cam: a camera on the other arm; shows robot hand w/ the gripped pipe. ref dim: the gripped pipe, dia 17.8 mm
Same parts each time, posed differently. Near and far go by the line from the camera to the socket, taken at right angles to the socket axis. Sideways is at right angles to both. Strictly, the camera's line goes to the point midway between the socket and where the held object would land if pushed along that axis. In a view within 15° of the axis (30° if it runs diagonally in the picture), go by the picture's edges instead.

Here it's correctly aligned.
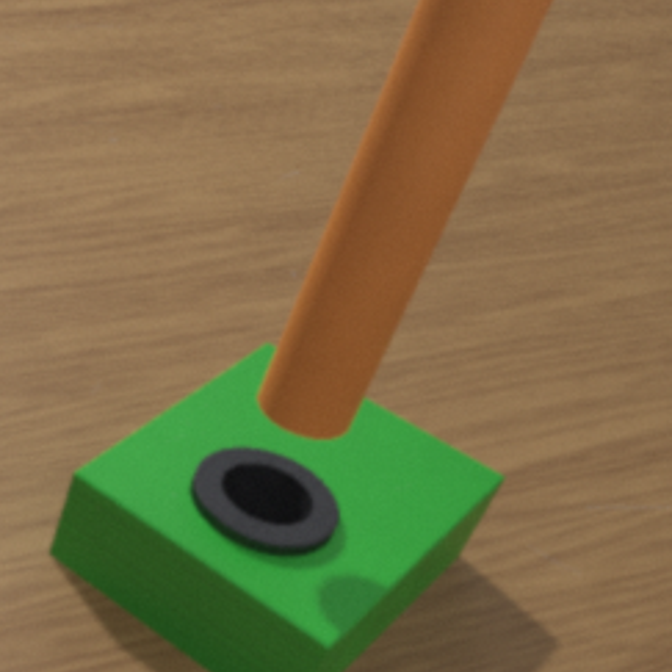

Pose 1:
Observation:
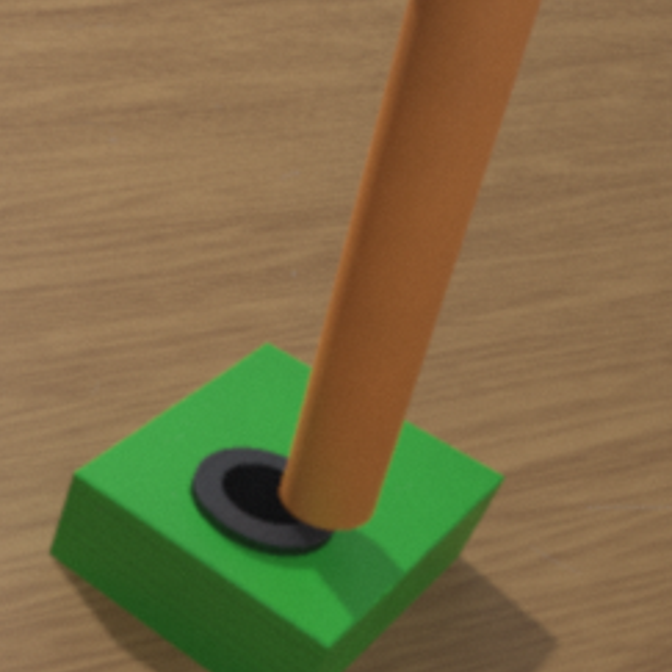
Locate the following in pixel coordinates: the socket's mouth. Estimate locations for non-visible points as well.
[267, 493]

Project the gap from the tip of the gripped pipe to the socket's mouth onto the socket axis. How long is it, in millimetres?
3.9 mm

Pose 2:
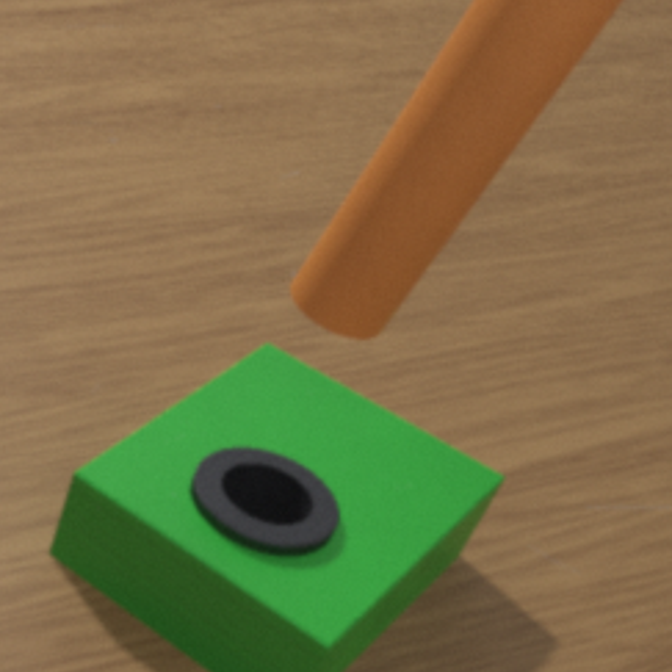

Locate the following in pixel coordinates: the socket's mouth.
[267, 493]

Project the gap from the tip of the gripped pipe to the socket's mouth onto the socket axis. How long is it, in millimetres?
46.2 mm

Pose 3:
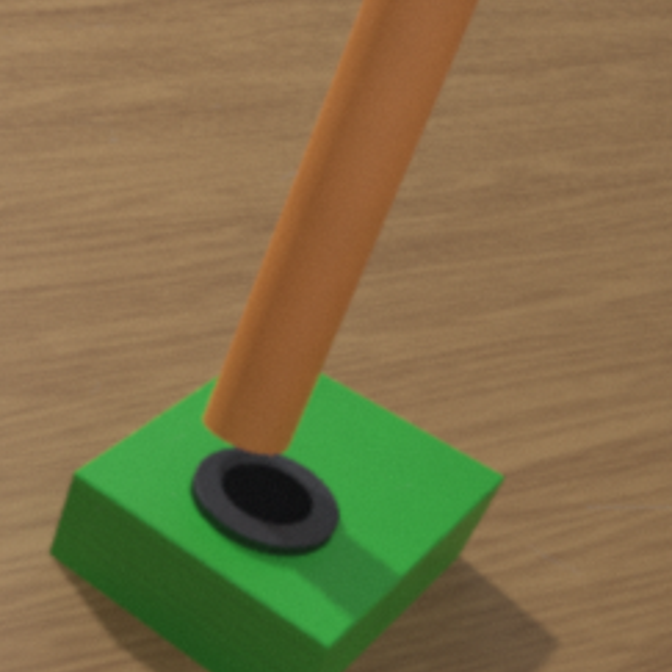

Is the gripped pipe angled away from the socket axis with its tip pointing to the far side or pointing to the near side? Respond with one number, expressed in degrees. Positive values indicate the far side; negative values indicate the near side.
-12

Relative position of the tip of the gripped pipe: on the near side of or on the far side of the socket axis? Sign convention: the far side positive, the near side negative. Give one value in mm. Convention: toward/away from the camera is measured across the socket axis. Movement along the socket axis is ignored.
6.9

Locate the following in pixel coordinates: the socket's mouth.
[267, 493]

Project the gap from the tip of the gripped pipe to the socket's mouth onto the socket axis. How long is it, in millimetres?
7.7 mm

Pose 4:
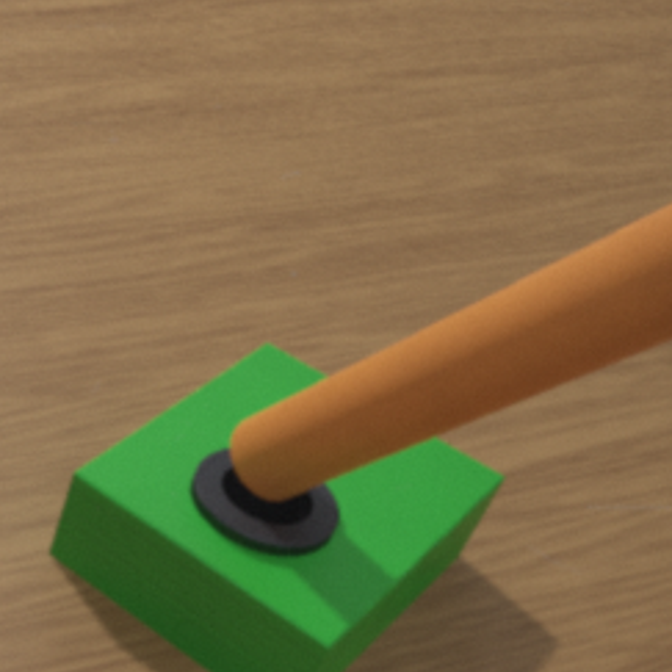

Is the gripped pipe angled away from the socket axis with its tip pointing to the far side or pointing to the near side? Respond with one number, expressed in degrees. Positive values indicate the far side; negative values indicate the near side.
16

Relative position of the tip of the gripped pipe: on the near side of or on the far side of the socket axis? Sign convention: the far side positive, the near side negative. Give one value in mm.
4.1

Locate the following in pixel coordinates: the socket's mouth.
[267, 493]

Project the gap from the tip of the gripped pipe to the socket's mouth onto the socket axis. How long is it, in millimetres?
5.1 mm

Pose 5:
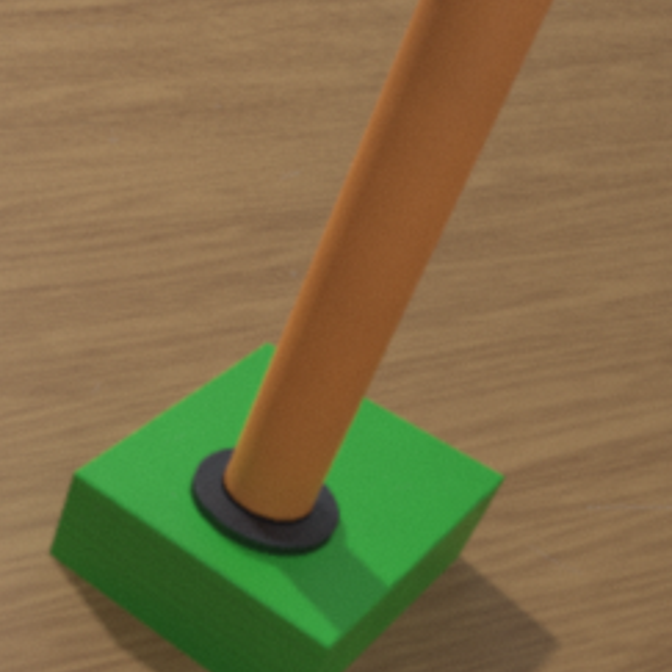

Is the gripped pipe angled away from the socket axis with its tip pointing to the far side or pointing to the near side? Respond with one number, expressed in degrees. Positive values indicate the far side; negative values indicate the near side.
0

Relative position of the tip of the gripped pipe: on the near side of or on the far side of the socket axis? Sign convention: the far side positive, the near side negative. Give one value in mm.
-0.1

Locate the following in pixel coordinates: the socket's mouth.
[267, 493]

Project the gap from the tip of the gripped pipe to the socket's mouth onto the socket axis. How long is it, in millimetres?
1.5 mm

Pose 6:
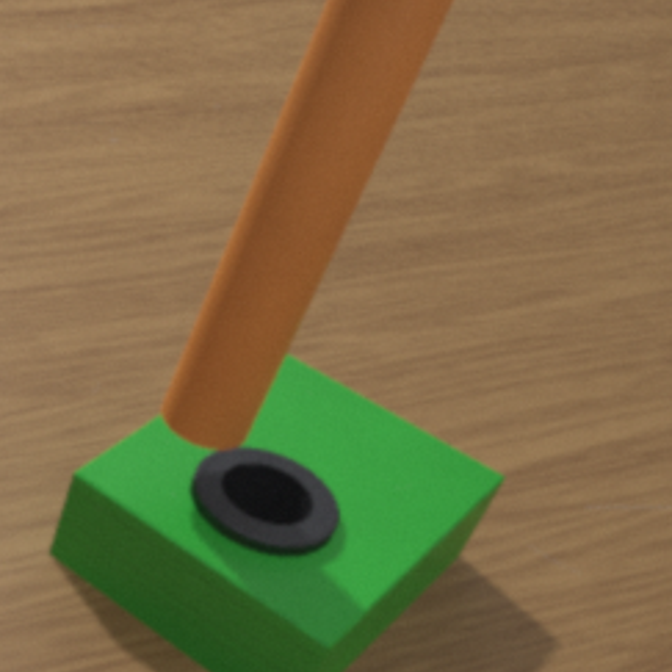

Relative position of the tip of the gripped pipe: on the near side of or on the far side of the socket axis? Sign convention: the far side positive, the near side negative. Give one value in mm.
0.5

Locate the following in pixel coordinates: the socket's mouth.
[267, 493]

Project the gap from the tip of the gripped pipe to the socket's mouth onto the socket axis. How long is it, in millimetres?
11.2 mm

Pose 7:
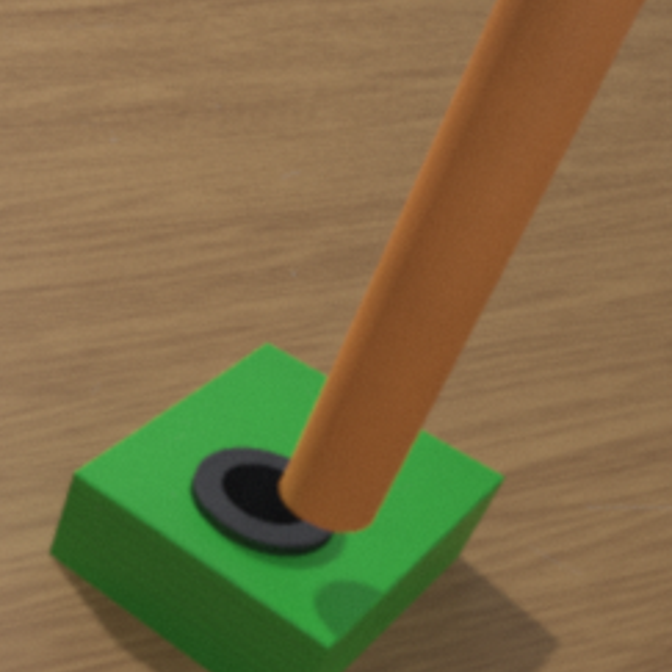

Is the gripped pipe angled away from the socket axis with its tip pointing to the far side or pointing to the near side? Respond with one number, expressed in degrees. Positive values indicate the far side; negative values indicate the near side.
0

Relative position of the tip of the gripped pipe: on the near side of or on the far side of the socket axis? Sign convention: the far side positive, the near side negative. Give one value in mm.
-9.0

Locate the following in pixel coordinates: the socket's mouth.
[267, 493]

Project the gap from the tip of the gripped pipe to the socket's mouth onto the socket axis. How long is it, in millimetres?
11.3 mm
